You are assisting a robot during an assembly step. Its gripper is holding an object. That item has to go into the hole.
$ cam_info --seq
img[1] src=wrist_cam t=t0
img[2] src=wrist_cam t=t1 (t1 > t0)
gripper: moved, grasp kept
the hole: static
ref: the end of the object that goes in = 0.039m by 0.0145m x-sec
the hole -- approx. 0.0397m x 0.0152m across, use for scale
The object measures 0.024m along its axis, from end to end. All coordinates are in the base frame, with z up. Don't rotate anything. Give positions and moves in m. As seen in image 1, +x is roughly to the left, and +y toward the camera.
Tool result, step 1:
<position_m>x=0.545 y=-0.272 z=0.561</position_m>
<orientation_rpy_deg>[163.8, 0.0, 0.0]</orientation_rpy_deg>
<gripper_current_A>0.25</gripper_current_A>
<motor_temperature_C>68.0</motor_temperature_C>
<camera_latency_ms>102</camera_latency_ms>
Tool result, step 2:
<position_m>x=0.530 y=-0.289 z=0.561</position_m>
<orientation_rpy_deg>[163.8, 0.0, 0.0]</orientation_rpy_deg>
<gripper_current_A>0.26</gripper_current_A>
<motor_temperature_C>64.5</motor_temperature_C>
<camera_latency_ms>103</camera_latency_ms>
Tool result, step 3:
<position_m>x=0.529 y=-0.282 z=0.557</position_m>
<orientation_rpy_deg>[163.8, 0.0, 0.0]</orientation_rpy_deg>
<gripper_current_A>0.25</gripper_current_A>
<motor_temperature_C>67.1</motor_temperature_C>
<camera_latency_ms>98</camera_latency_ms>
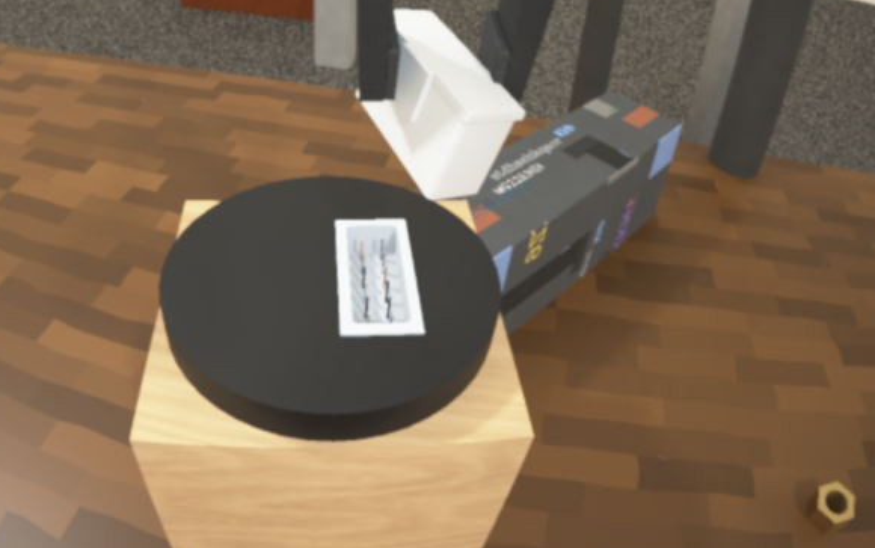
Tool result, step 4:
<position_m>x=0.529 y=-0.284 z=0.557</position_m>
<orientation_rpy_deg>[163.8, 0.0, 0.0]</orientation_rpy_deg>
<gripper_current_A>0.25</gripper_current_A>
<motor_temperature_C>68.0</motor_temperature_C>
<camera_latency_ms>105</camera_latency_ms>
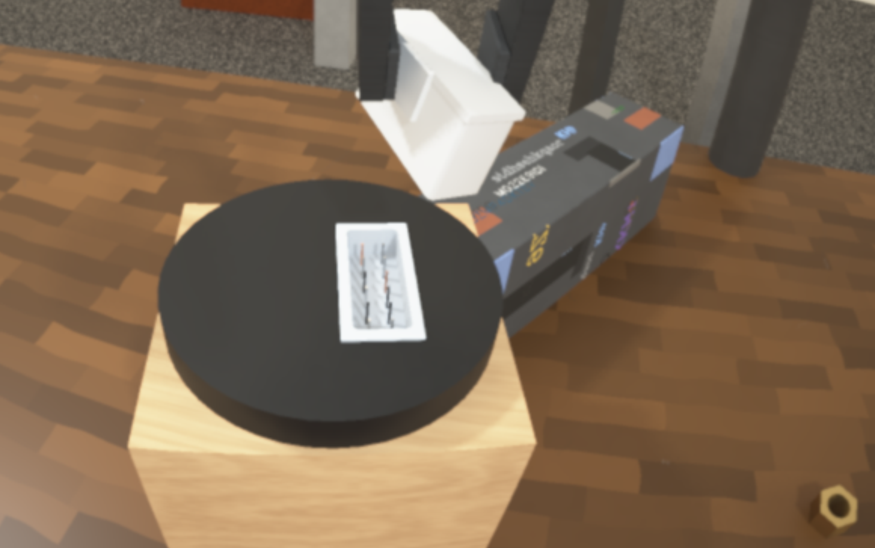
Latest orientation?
[163.8, 0.0, 0.0]
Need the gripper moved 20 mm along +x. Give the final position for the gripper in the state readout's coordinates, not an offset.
x=0.549 y=-0.284 z=0.557
